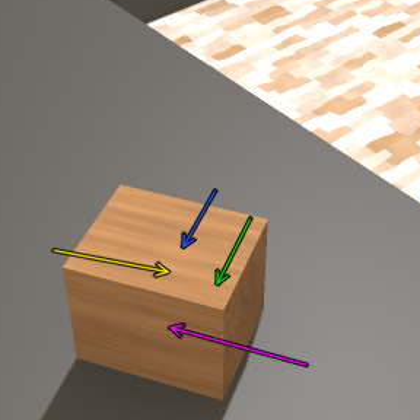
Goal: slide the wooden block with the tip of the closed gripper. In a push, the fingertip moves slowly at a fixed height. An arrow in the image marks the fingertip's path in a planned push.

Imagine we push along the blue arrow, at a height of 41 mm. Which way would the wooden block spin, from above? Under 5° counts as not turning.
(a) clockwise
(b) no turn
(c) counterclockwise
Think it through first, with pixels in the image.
The push goes from [215, 190] to [183, 246].
In the image, it goes mostly down.
The center of mass is at [170, 289]. Projected to the push's height, it's at [169, 272].
The push's line passes through the center of mass.
Pushing down, through the center of mass, slides it with almost no turn.
Answer: b
